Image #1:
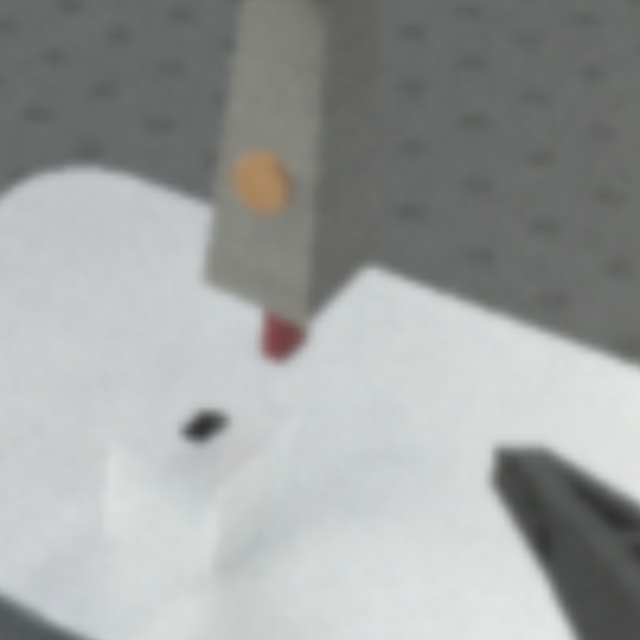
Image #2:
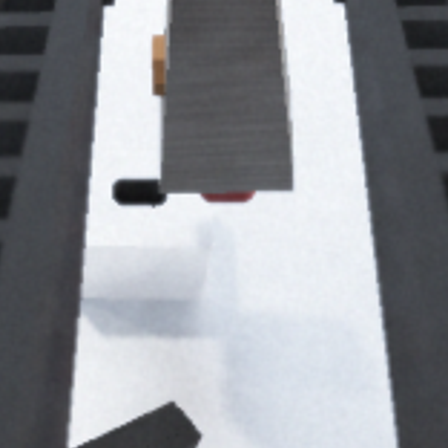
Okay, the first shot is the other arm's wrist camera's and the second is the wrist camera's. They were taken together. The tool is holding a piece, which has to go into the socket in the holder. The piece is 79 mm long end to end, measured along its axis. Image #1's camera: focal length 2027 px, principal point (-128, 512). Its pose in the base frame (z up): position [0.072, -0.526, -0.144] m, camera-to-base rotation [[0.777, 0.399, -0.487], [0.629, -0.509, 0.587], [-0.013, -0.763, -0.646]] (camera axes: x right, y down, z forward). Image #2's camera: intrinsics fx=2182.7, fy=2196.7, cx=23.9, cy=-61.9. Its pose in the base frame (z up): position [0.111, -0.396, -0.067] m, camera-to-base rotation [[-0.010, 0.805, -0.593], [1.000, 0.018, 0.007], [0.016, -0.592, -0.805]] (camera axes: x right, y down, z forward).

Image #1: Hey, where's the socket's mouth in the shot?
(204, 426)
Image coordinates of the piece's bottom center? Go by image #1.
(284, 346)
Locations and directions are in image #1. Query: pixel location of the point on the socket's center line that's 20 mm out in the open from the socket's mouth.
(224, 257)
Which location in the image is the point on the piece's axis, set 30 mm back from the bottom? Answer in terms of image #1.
(304, 88)
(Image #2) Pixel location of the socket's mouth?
(139, 192)
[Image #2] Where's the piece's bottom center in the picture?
(227, 190)
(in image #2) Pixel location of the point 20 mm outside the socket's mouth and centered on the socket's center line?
(151, 90)
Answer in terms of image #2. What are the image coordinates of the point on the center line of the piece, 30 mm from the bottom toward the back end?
(224, 24)
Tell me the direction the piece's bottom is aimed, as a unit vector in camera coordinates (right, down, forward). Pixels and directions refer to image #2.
[0.08, 0.60, 0.80]
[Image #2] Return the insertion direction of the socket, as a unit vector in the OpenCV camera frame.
[-0.02, 0.59, 0.81]
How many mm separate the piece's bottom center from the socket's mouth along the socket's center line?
6 mm
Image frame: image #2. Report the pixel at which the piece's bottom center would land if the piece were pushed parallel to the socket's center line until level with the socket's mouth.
(221, 220)
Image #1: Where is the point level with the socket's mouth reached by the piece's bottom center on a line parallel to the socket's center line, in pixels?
(276, 397)
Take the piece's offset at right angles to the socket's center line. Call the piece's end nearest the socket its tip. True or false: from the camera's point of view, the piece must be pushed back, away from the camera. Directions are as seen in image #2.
True
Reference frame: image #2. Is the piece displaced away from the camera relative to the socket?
No
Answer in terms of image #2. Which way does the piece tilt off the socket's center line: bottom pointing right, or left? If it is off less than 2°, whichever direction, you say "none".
Right
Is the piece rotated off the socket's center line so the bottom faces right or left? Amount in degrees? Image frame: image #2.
Right, 6°
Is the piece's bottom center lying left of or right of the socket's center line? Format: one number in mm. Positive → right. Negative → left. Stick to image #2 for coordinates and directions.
+9
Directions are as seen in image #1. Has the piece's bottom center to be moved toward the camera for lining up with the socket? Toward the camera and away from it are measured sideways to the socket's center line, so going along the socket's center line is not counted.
Yes
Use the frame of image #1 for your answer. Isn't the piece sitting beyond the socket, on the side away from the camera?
Yes
